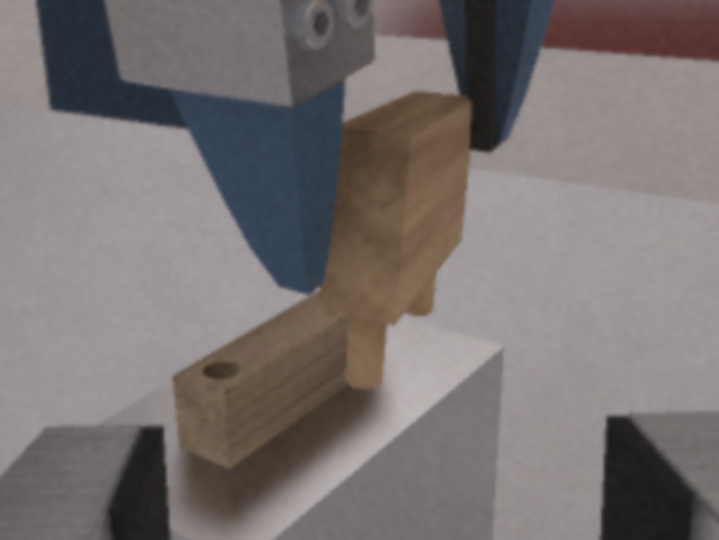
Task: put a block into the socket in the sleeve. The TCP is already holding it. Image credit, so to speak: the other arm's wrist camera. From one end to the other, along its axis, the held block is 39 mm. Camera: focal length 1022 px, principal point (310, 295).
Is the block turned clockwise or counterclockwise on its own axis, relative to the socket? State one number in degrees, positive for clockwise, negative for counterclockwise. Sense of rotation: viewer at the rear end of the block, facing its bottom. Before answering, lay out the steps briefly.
Across its bottom, its midline runs from (377, 341) to (409, 346)
Matched to the socket, that would run from (379, 340) to (407, 348)
So it's rolled about 18° counterclockwise
Final answer: -18
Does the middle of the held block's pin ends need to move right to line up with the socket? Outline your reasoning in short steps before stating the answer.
Bottom at (393, 344), socket at (287, 329)
Gap along the axis ≈ 4.0 mm
Pushed straight in, it lands at (392, 365)
Its miss has a component of 105.3 px right
Scale that way ≈ 5.63 px/mm
Offset = 105.3 / 5.63 = 18.7 mm
Final answer: no
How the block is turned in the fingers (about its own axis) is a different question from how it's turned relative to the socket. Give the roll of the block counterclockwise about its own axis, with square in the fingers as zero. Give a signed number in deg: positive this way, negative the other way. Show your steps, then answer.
Across its bottom, its midline runs from (377, 341) to (409, 346)
Square in the fingers, that would run from (379, 340) to (407, 348)
So it's rolled about 18° counterclockwise
Final answer: 18
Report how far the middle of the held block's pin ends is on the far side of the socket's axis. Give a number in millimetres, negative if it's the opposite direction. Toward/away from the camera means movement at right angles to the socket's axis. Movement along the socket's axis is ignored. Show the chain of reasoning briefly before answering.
Bottom at (393, 344), socket at (287, 329)
Gap along the axis ≈ 4.0 mm
Pushed straight in, it lands at (392, 365)
Its miss has a component of 37.1 px closer to the camera
Scale that way ≈ 2.59 px/mm
Offset = 37.1 / 2.59 = 14.3 mm
Final answer: -14.3
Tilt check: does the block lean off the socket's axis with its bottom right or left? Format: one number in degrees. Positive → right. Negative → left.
-4
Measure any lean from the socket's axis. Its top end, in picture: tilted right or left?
right
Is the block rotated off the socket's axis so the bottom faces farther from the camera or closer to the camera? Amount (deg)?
6 degrees closer
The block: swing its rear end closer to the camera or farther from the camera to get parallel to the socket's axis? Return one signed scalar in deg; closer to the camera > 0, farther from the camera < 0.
6
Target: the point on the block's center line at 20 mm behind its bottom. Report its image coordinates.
(402, 229)
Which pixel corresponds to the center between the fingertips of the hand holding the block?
(406, 208)
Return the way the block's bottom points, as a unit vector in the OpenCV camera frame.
[-0.05, 0.95, 0.31]
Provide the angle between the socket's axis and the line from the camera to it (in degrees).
64
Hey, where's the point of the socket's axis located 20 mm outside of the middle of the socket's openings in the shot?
(283, 227)
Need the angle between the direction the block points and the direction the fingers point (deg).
15
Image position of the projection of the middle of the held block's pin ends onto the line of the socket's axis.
(286, 309)
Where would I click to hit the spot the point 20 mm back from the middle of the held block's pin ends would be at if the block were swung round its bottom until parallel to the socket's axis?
(394, 233)
